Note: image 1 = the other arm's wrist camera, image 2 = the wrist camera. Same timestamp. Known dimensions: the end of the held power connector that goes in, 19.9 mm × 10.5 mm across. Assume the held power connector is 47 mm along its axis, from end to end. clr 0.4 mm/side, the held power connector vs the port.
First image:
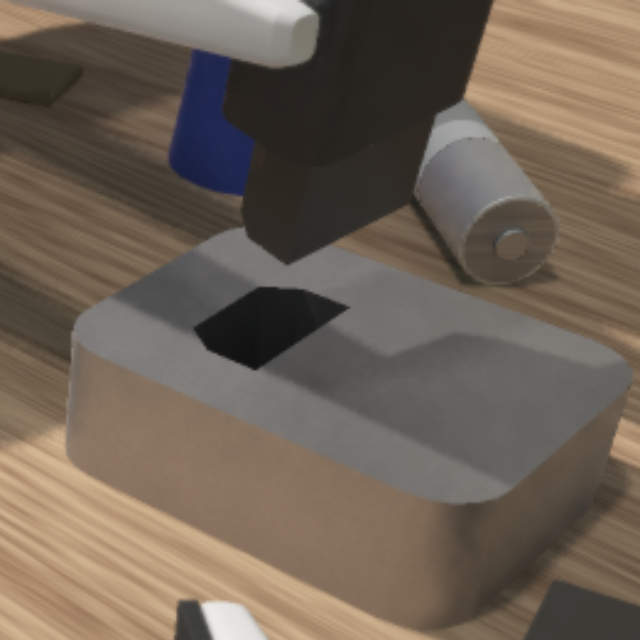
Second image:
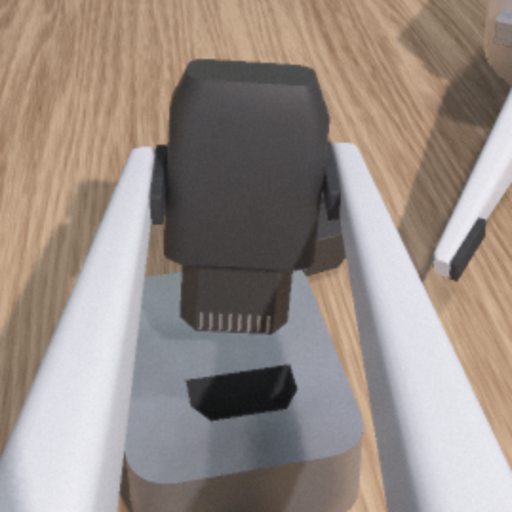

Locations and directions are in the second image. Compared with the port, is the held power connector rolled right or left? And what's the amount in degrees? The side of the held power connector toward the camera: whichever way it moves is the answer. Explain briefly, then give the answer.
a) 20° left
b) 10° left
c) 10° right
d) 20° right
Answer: Across its lower end, its midline runs from [179, 314] to [287, 320]
Matched to the port, that would run from [180, 320] to [285, 315]
So it's rolled about 10° left
Final answer: b
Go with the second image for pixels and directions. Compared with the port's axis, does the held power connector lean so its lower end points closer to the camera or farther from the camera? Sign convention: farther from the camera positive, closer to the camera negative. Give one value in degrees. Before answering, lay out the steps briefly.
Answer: If it were straight, the held power connector would be seen about 49° from end-on
It's seen about 58° from end-on
Its rear end leans 58 - 49 = 9° farther from the camera, so its lower end points closer to the camera
Final answer: -9
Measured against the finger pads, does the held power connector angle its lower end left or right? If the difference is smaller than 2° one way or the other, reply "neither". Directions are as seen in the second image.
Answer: Left
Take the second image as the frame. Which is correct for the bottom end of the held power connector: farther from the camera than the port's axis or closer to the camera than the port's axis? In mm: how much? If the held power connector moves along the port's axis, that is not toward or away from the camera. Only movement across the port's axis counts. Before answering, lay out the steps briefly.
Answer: The second image: lower end at [233, 317], port at [243, 392]
The first image: lower end at [315, 213], port at [264, 322]
Let g be the gap along the axis, d the offset away from the second image's camera, and s the offset to the right in the second image
s ≈ -1.4 mm
In the second image it looks 13.4 mm out along the axis: 0.7 g + 0.72 d = 13.4
In the first image it looks 12.9 mm out along the axis: 0.88 g - 0.3 d - 0.38 s = 12.9
Solving: g = 15.3 mm, d = 3.7 mm
Final answer: Farther, 3.7 mm
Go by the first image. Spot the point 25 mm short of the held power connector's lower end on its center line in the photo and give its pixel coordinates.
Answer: [365, 14]
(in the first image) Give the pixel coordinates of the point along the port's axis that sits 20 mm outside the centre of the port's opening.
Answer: [288, 168]
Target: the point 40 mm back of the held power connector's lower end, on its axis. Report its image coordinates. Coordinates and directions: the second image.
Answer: [249, 113]
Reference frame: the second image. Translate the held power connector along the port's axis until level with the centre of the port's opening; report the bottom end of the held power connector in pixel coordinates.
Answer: [235, 378]
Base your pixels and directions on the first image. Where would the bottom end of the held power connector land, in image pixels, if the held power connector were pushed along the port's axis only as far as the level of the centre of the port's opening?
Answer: [296, 330]
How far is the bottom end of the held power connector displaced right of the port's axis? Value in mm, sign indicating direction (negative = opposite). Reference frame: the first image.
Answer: 3.8
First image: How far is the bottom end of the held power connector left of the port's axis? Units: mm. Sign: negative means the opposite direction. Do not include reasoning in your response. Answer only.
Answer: -3.8
